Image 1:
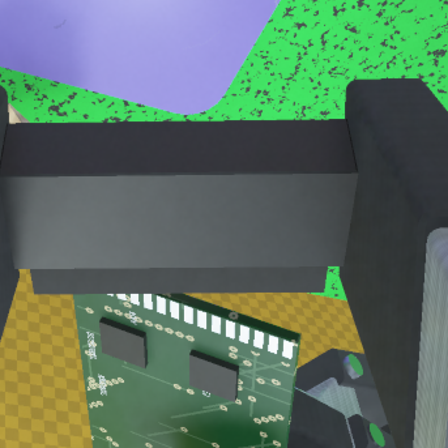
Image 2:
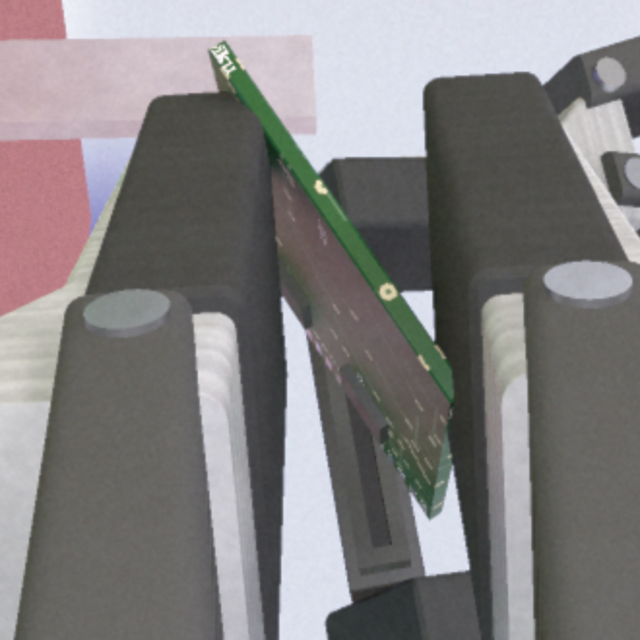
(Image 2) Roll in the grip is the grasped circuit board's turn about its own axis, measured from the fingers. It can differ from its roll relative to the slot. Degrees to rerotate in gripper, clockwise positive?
+29.7°

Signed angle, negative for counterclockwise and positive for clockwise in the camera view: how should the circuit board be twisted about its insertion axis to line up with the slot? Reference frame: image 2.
23.1°

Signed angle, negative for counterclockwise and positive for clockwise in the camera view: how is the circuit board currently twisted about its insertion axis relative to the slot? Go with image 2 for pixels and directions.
-23.1°
